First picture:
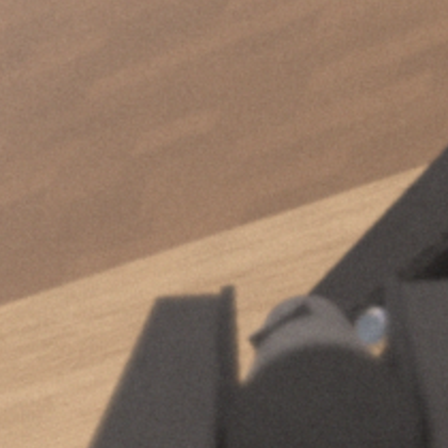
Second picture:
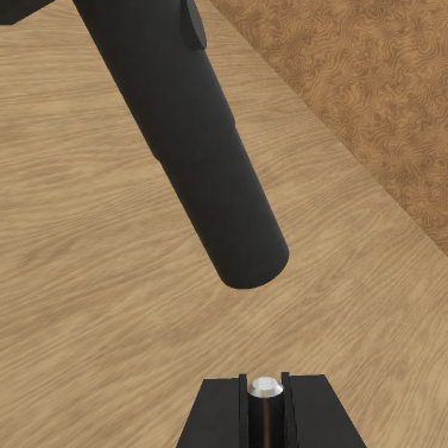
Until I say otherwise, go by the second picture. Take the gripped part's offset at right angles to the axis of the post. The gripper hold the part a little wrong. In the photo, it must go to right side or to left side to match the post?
Right side
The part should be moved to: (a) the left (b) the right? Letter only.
b
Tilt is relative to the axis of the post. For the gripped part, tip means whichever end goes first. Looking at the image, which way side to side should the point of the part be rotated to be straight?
Left
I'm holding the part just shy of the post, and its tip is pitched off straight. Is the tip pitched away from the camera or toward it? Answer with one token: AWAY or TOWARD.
AWAY
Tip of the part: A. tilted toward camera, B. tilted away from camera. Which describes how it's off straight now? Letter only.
B
